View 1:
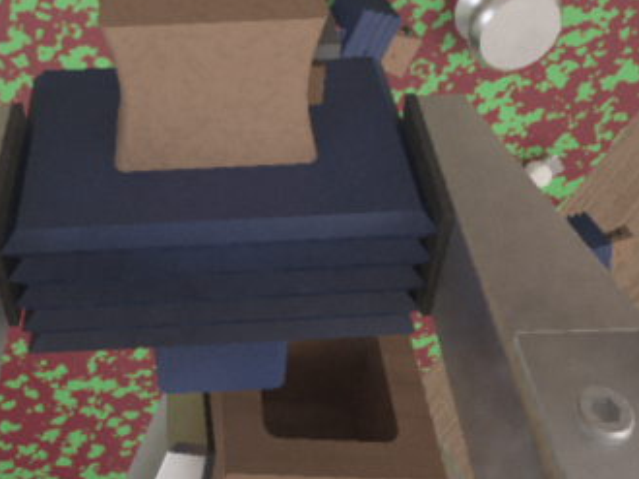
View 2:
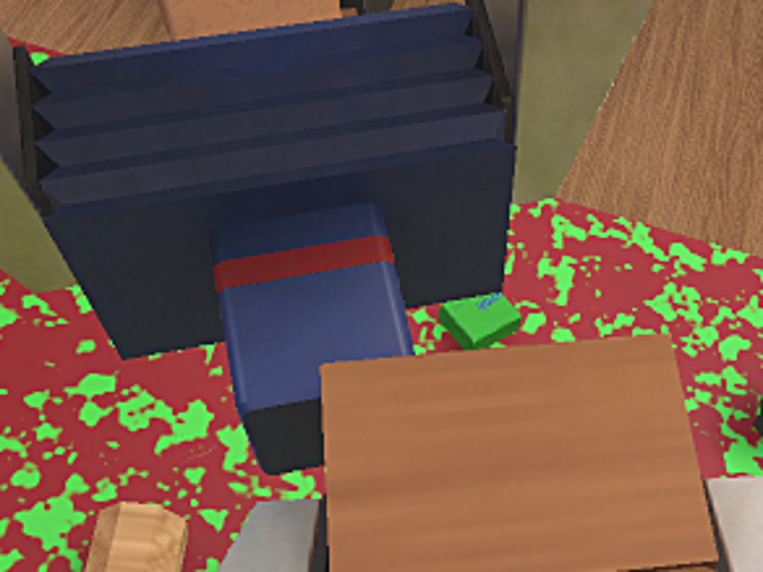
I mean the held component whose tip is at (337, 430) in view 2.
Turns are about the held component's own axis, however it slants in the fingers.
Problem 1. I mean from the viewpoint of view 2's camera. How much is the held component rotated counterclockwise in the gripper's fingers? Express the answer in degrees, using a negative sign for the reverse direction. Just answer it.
-2
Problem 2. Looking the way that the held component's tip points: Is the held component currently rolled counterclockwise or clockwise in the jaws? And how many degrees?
counterclockwise, 2°
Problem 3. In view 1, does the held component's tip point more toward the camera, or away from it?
away
